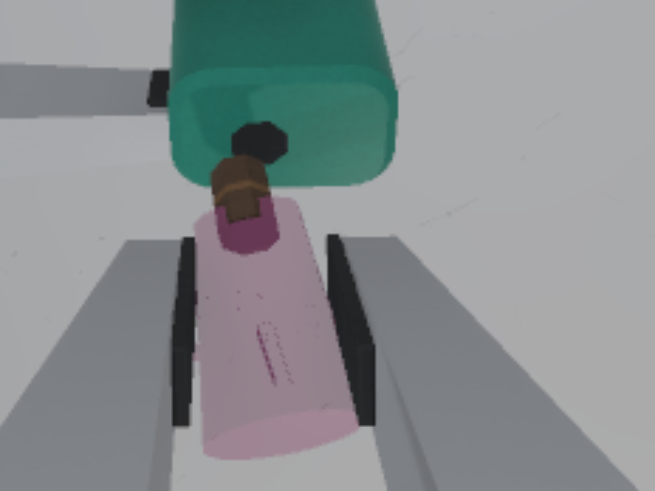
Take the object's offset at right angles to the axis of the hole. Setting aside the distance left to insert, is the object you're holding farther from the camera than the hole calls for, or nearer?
Farther
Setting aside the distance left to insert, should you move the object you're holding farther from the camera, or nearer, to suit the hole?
Nearer
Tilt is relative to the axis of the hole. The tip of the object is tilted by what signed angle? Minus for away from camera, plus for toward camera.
+6°
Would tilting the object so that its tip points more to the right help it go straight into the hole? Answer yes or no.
yes
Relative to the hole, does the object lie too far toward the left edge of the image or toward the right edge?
It lies too far toward the left edge.
